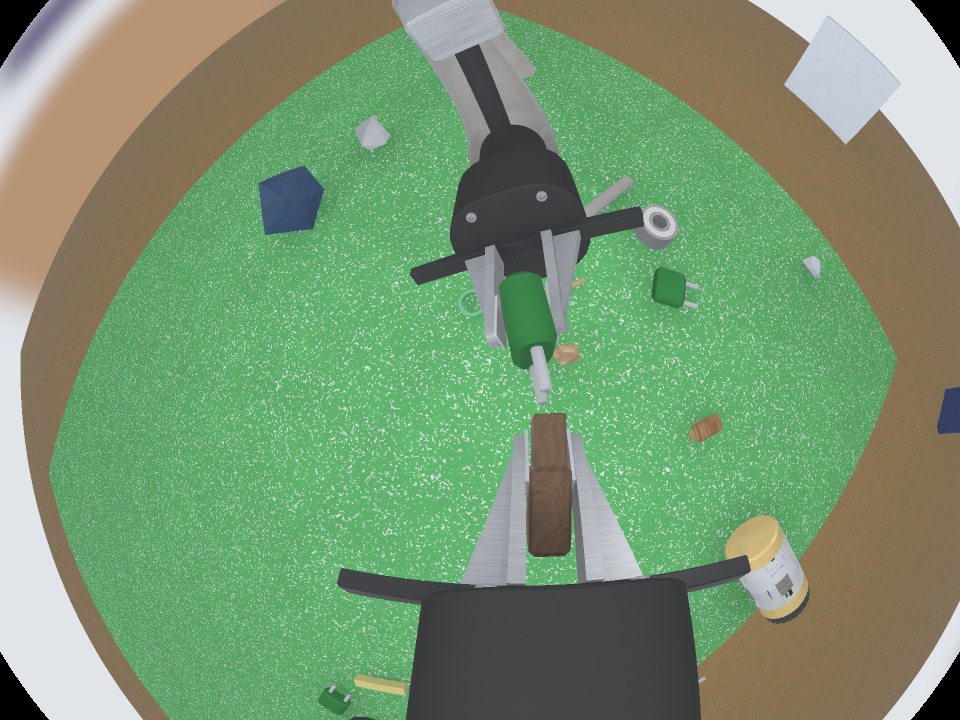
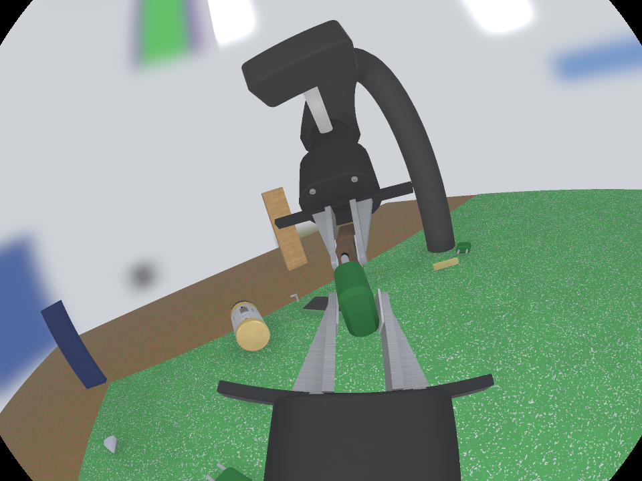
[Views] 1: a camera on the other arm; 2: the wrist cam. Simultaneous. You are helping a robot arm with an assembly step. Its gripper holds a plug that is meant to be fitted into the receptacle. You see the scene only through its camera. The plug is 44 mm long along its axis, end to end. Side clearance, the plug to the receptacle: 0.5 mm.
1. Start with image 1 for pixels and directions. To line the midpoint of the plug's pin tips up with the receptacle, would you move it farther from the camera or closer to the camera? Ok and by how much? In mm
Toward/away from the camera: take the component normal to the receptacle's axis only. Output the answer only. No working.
farther, 2.7 mm

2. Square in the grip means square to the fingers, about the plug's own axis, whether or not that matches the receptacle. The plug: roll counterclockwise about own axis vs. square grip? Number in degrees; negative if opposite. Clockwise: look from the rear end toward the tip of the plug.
16

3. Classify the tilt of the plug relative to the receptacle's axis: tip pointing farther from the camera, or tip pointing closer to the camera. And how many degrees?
closer, 3 degrees

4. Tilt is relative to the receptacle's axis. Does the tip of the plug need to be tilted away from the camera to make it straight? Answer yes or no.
yes

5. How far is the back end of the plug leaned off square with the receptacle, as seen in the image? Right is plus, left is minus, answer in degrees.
-11°

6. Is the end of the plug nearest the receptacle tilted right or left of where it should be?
right
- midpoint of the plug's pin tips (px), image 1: (544, 397)
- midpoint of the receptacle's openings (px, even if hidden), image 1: (546, 418)
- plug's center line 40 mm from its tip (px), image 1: (521, 299)
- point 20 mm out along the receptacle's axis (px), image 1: (544, 363)
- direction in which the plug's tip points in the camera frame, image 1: [0.16, 0.92, -0.35]
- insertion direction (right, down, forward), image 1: [-0.01, 0.96, -0.27]
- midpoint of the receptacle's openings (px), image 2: (348, 268)
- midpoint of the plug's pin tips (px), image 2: (348, 270)
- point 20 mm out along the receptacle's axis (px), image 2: (347, 285)
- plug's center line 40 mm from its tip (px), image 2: (359, 311)
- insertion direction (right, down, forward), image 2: [0.16, -0.37, 0.91]
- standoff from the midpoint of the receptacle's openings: 6.9 mm
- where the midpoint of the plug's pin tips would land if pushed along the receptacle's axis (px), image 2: (348, 265)
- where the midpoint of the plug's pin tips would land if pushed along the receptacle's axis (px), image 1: (544, 417)

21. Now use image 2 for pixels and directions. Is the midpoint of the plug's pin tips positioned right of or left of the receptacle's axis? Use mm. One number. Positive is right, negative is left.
-0.3

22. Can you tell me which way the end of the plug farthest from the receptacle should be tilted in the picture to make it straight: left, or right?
Left
